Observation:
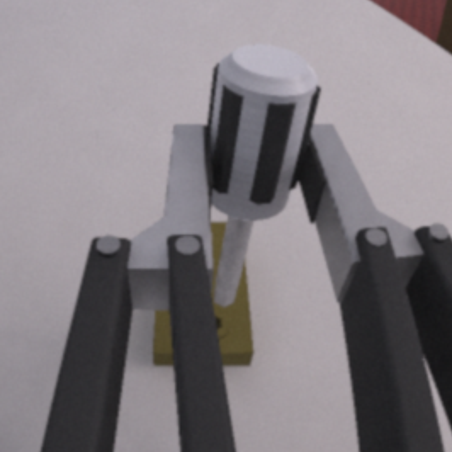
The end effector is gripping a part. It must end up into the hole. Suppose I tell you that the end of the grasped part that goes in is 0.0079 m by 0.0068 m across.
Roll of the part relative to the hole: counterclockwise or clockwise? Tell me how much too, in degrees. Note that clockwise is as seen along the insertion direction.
counterclockwise, 1°
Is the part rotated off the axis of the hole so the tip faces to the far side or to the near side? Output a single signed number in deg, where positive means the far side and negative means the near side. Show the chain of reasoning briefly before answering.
If it were straight, the part would be seen about 34° from end-on
It's seen about 38° from end-on
Its tail end leans 38 - 34 = 4° to the far side, so its tip points to the near side
Answer: -4
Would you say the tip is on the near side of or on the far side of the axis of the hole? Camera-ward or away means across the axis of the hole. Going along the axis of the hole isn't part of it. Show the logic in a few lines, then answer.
Tip at [223, 298], hole at [212, 322]
Gap along the axis ≈ 28.7 mm
Pushed straight in, it lands at [217, 337]
Its miss has a component of 13.4 px to the near side
Scale that way ≈ 2.09 px/mm
Offset = 13.4 / 2.09 = 6.4 mm
Answer: near side
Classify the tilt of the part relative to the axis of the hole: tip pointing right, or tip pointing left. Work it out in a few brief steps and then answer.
Tip at [223, 298]
50 mm back along its center line: [245, 193]
If it were straight, that would be at [235, 200]
The difference has a component of 9.6 px right
At about 3.52 px/mm, that's 9.6 / 3.52 = 2.7 mm
Its tail end leans asin(2.7 / 50) = 3° that way, so its tip points left
Answer: left
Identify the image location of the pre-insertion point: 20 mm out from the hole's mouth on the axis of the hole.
[215, 296]
